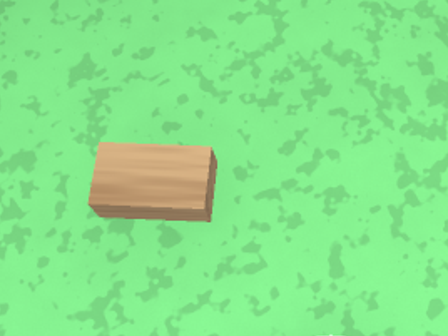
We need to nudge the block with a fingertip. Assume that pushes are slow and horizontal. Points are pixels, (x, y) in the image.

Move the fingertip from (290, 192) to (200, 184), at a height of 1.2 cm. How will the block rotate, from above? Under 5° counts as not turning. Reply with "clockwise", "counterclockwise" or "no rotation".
no rotation
